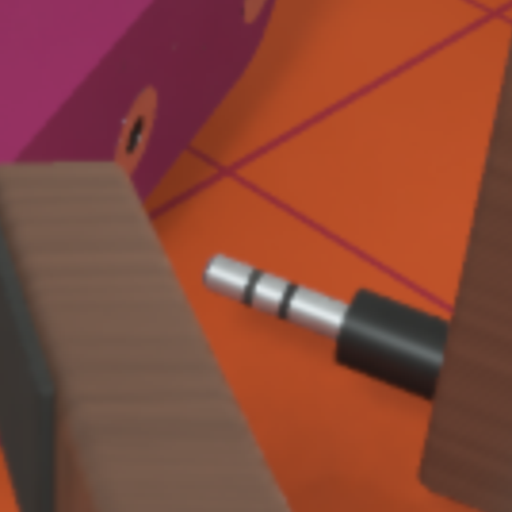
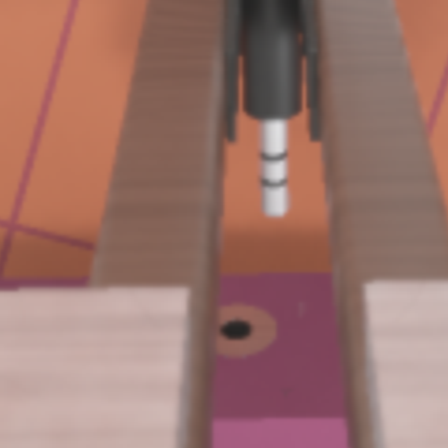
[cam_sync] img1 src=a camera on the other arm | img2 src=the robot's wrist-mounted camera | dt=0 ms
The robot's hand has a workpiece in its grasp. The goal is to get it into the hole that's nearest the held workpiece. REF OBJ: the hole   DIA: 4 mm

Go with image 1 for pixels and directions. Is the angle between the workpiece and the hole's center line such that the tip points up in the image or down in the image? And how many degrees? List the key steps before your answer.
Tip at (207, 269)
20 mm back along its center line: (412, 350)
If it were straight, that would be at (412, 350)
The difference has a component of 0.0 px up in the image
At about 11.05 px/mm, that's 0.0 / 11.05 = 0.0 mm
Its rear end leans asin(0.0 / 20) = 0° that way
Answer: 0 degrees

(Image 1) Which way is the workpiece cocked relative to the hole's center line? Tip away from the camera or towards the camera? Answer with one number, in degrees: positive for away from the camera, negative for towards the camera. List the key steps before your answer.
If it were straight, the workpiece would be seen about 77° from end-on
It's seen about 77° from end-on
Its rear end leans 77 - 77 = 0°
Answer: 0

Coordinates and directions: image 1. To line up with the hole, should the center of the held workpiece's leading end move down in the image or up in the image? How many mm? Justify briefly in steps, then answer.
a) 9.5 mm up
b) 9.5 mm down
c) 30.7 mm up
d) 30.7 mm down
Tip at (207, 269), hole at (134, 135)
Gap along the axis ≈ 10.7 mm
Pushed straight in, it lands at (104, 229)
Its miss has a component of 98.9 px down in the image
Scale that way ≈ 10.44 px/mm
Offset = 98.9 / 10.44 = 9.5 mm
Answer: a

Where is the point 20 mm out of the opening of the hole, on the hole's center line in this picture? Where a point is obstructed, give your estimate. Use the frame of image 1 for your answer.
(332, 208)

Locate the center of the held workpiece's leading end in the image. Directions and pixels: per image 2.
(274, 211)

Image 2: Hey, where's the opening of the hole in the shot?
(236, 330)

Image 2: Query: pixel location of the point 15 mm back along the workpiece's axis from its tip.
(272, 100)

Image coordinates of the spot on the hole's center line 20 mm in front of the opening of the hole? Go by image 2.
(232, 177)

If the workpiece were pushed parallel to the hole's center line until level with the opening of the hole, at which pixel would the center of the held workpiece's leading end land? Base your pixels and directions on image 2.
(276, 289)

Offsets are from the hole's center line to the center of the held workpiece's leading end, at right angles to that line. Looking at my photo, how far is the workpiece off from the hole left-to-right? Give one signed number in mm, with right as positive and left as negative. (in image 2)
+5.1 mm
